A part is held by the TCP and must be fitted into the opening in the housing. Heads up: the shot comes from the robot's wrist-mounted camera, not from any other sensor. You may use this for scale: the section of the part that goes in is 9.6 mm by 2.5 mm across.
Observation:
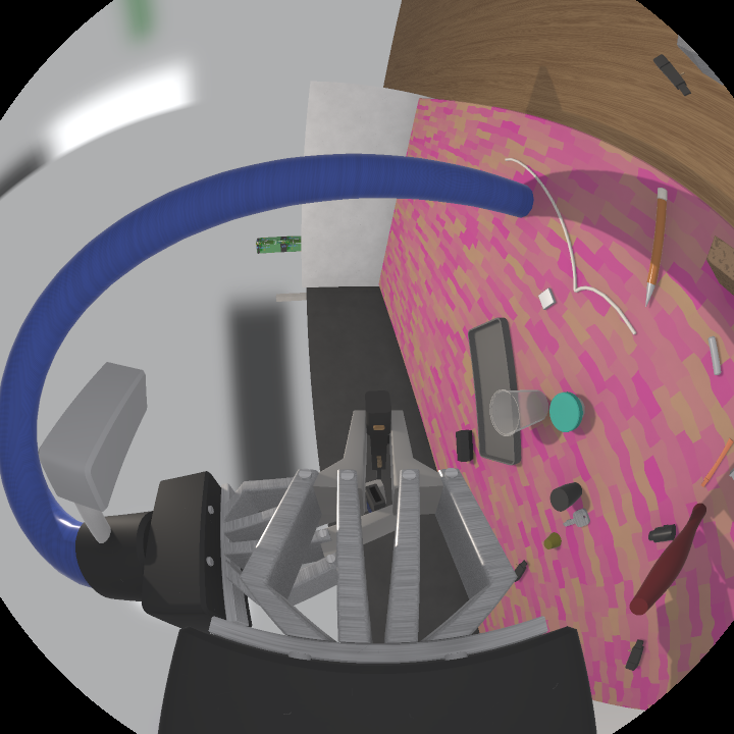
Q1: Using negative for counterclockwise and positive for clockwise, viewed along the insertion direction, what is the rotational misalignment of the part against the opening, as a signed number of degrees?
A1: +19°
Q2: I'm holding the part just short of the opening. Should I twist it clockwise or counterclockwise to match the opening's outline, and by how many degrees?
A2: Counterclockwise, 19 degrees.
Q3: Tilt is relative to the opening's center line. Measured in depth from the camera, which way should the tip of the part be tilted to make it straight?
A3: Toward the camera
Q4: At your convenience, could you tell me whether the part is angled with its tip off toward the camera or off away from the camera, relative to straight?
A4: Away
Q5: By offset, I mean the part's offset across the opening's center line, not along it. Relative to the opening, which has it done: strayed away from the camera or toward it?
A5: away
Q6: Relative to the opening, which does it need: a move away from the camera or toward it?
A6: toward
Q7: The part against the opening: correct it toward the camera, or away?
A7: toward the camera
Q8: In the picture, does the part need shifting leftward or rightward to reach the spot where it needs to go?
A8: It needs shifting leftward.
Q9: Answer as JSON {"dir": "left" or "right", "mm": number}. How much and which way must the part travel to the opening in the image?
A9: {"dir": "left", "mm": 2.1}
